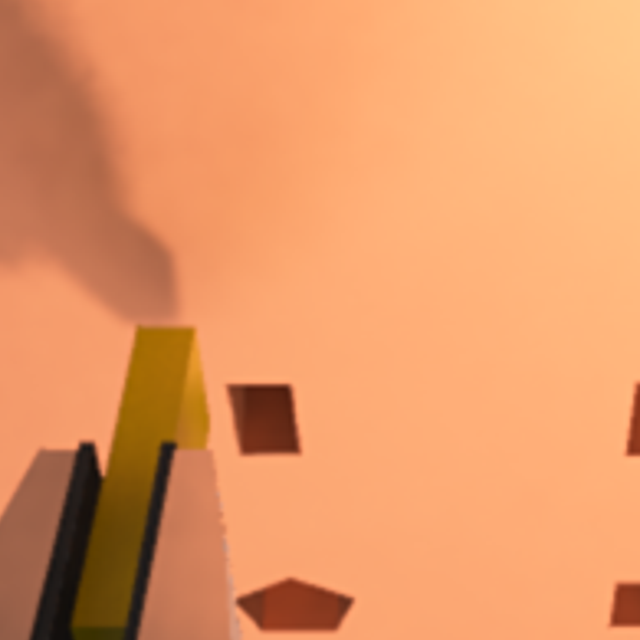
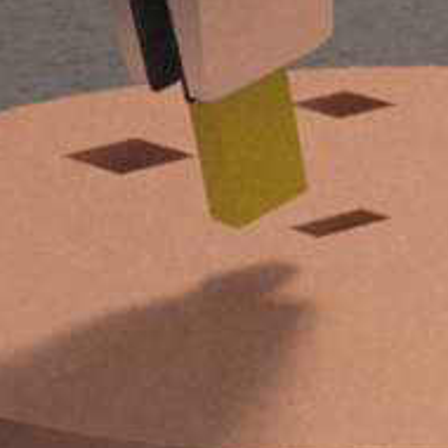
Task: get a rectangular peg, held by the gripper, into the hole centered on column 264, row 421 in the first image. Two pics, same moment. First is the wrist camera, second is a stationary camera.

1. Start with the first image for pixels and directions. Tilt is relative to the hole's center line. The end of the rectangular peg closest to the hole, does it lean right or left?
It leans right.

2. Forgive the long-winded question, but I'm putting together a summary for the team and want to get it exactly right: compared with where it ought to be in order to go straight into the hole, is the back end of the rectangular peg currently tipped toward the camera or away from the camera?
Toward

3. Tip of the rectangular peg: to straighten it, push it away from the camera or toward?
Toward

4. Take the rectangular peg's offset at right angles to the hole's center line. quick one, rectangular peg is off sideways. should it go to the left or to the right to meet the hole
to the right

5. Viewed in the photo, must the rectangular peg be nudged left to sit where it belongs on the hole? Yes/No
No

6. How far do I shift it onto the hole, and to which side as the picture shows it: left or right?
7 mm to the right

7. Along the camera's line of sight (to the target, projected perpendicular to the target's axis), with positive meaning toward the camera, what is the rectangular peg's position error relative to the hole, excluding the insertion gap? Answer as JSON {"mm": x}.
{"mm": 15}
